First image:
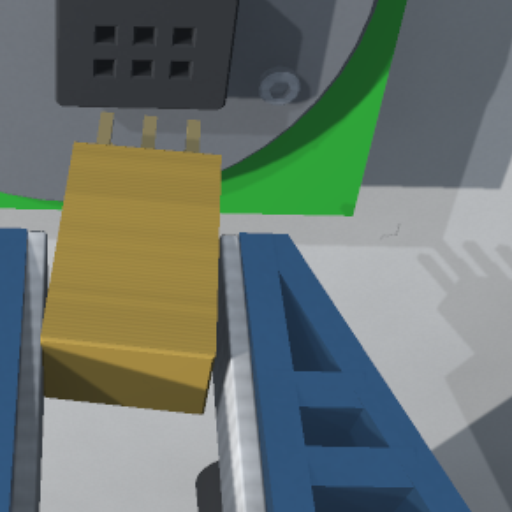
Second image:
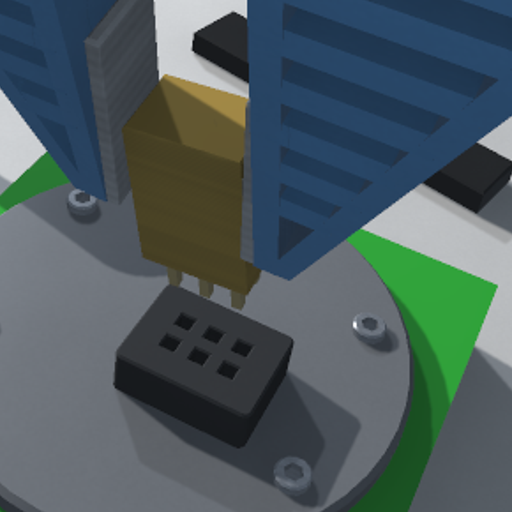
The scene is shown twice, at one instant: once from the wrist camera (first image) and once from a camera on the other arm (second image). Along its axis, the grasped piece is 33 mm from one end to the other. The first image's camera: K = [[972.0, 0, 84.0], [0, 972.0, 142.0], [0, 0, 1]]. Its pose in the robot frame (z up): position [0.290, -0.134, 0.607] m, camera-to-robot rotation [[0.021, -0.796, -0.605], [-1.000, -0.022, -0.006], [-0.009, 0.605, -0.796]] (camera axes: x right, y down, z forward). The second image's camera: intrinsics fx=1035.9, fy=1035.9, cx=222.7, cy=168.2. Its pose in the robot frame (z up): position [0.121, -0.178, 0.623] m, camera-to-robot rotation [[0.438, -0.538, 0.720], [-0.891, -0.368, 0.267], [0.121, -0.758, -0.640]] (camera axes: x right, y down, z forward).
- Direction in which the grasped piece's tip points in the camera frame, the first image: [0.12, -0.72, 0.68]
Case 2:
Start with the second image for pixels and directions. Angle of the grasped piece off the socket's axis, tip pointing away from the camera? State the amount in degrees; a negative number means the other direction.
+7
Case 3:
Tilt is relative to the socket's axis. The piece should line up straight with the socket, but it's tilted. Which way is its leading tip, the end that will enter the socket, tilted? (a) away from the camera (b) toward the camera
a
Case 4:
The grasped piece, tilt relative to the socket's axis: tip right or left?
Right
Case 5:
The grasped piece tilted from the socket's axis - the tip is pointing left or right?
Right
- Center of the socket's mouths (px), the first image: (144, 53)
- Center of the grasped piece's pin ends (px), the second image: (214, 280)
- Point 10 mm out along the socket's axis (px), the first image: (147, 96)
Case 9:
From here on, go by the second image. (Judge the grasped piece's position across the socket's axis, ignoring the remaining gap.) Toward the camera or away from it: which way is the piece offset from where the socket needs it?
Toward
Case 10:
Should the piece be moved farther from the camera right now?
Yes
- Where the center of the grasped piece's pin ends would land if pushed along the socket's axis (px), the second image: (202, 351)
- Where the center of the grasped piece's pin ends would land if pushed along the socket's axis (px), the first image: (143, 62)
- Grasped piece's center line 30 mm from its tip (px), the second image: (202, 132)
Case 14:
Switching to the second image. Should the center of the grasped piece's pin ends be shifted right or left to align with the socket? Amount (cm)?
Right, 0.05 cm
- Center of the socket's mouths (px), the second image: (206, 345)
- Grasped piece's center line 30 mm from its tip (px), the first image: (127, 354)
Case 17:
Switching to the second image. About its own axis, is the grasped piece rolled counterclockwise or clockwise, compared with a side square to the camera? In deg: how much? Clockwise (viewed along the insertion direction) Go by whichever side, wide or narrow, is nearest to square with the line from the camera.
Clockwise, 30°
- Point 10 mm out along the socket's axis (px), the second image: (214, 302)
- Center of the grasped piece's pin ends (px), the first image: (149, 135)
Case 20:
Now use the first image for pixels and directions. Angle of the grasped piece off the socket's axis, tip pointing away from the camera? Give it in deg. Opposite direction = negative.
-9
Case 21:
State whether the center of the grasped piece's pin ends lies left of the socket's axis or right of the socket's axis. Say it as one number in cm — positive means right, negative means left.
-0.01
